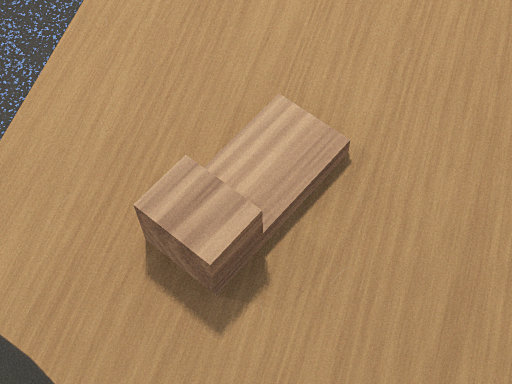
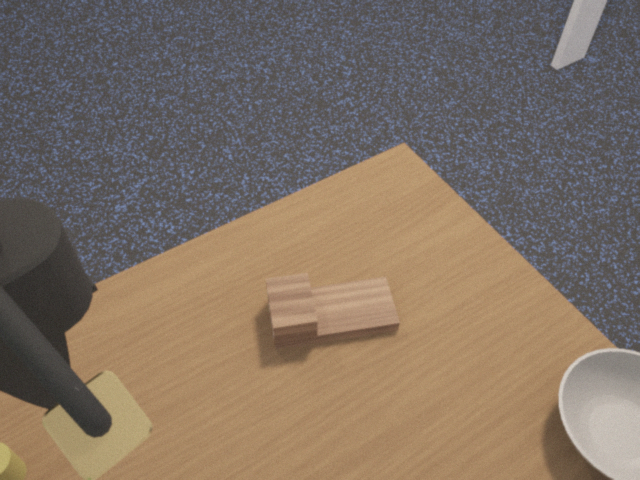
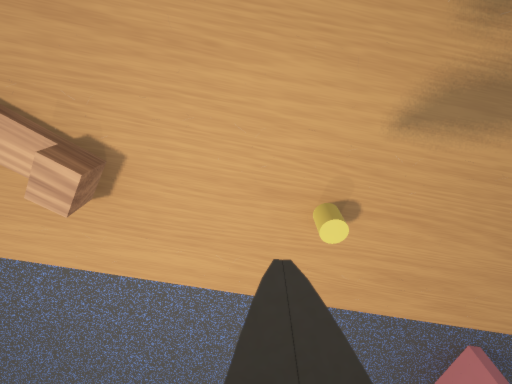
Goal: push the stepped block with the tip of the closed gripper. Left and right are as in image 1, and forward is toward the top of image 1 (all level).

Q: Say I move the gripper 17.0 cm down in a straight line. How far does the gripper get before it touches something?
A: All the way
